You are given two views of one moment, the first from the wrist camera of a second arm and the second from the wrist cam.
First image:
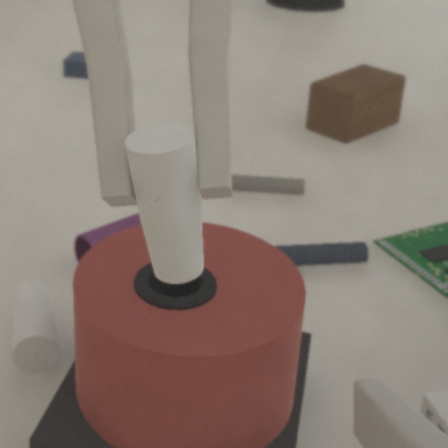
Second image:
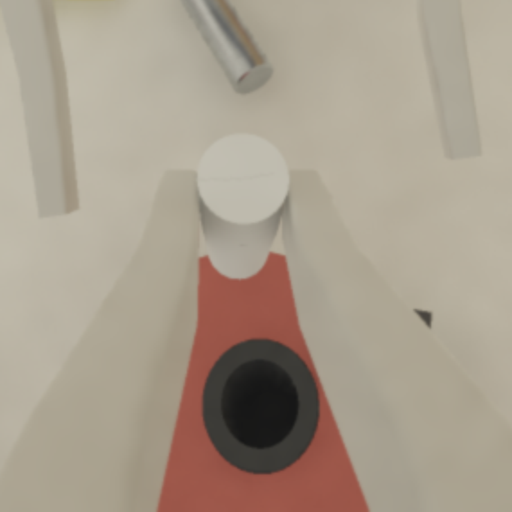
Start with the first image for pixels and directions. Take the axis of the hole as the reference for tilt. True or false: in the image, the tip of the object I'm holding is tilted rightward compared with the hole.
True
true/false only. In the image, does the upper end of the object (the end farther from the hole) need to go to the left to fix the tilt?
false
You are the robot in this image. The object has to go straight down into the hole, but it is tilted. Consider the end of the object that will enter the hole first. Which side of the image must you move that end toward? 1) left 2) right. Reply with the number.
1
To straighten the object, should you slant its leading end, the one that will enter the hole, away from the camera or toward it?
toward
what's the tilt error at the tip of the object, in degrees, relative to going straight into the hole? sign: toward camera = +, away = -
-2°
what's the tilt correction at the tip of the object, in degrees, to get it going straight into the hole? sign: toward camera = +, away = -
+2°
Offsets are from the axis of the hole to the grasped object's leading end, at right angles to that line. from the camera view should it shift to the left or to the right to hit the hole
to the left
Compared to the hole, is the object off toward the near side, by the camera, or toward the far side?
Toward the near side, 22.1 mm.
